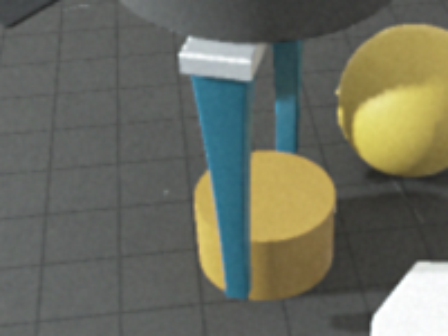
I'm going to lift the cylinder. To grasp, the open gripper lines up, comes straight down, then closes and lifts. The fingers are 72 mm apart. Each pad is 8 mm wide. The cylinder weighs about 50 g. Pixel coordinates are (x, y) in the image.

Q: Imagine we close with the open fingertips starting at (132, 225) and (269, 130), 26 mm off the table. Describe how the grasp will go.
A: A finger catches its edge, and pushes it aside.
